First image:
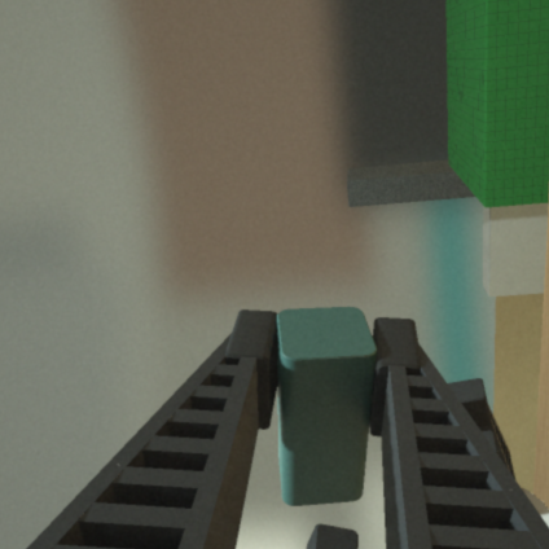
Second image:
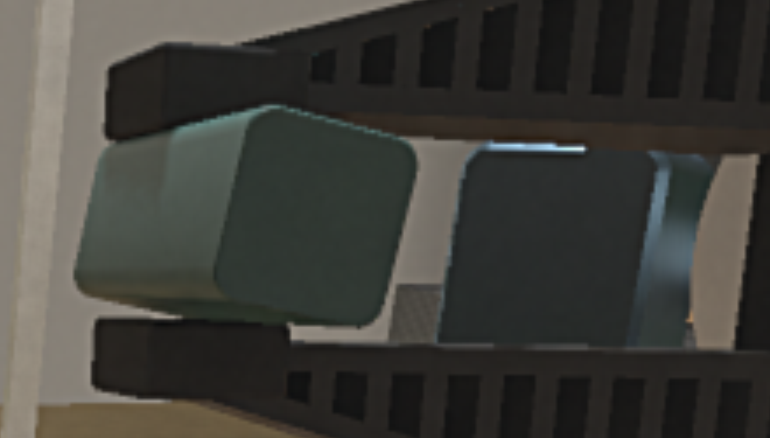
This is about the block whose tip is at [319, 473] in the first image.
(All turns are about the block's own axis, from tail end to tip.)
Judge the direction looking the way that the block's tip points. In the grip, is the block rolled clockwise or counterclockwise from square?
Counterclockwise
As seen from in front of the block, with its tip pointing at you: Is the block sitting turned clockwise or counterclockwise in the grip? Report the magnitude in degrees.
Clockwise, 10°
